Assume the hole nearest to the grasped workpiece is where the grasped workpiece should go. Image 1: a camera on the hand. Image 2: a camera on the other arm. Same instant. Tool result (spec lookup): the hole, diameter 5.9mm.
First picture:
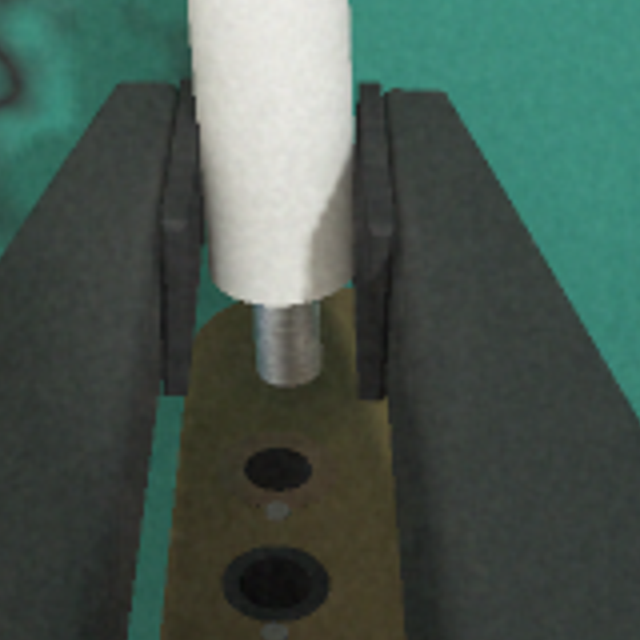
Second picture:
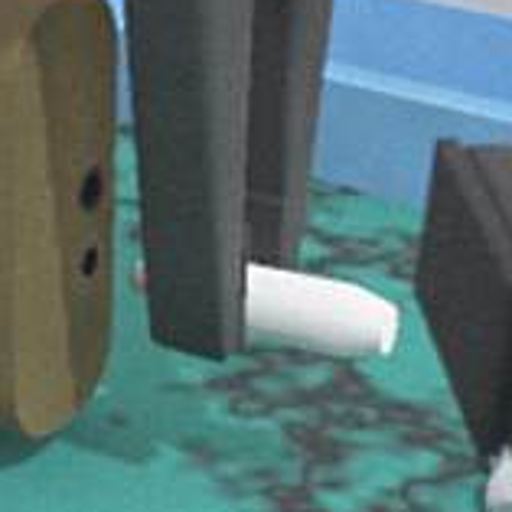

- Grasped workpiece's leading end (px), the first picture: x=289, y=374
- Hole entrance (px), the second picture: x=90, y=262
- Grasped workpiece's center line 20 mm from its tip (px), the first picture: x=277, y=167
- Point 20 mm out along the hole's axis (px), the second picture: x=187, y=286

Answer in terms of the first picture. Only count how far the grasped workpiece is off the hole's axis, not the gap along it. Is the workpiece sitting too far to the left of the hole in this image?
No

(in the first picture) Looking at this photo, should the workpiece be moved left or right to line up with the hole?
It should be moved left.
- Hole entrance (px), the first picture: x=278, y=469
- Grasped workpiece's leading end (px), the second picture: x=134, y=276

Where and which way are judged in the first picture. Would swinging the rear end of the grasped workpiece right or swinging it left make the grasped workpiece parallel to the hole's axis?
Right

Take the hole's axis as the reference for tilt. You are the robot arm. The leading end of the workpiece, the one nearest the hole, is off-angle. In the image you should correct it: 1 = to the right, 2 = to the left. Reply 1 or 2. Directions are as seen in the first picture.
2
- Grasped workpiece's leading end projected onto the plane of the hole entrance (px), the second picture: x=87, y=265
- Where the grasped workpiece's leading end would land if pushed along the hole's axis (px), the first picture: x=286, y=467
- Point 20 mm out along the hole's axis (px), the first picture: x=283, y=273
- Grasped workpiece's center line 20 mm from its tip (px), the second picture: x=238, y=298
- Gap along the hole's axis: 9.8 mm
